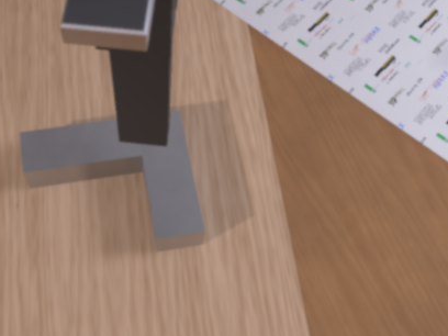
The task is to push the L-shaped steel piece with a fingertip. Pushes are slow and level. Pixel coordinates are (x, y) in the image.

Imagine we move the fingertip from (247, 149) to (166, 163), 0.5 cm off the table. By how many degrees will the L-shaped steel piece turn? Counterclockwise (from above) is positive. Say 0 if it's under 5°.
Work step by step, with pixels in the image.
In the image, it goes mostly left.
The center of mass is at (127, 166). Projected to the push's height, it's at (128, 171).
The push's line passes through the center of mass.
Pushing left, through the center of mass, slides it with almost no turn.
Answer: 0
